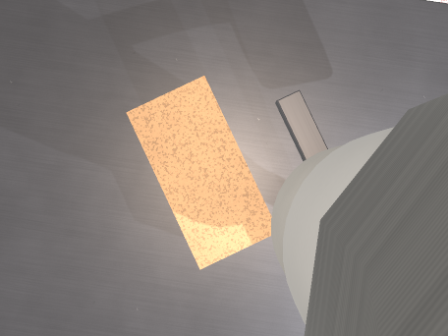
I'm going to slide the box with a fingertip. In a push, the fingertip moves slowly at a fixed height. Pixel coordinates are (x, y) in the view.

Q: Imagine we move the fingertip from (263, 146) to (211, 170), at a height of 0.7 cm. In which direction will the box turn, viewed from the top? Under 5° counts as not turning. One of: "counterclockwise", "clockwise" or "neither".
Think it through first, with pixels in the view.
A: In the view, it goes mostly left.
The center of mass is at (206, 172).
The push's line passes through the center of mass.
Pushing left, through the center of mass, slides it with almost no turn.
Answer: neither
